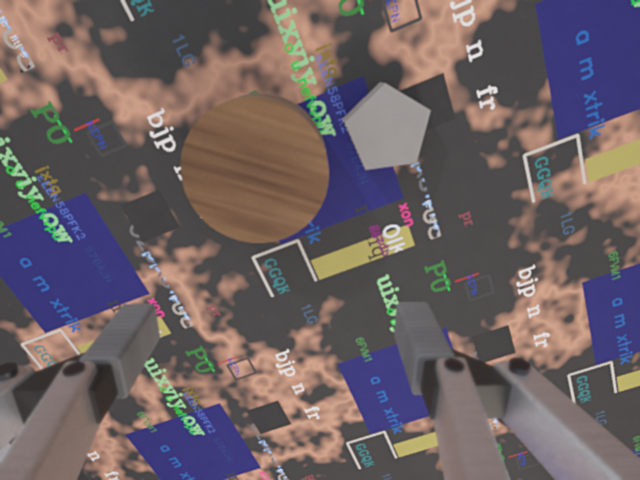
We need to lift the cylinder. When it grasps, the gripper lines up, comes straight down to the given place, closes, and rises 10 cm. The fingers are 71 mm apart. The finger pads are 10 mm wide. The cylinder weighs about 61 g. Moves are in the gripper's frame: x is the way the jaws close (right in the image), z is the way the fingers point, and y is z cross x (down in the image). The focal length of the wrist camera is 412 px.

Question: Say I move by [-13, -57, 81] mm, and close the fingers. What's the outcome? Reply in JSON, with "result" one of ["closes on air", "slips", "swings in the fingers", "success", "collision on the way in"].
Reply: {"result": "slips"}
